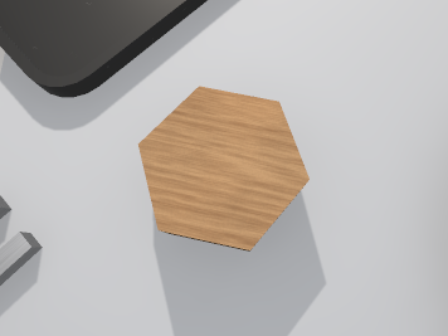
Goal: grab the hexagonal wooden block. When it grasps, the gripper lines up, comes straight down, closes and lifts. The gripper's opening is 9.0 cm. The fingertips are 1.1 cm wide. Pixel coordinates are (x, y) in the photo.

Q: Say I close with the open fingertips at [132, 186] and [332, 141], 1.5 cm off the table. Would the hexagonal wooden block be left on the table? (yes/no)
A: no
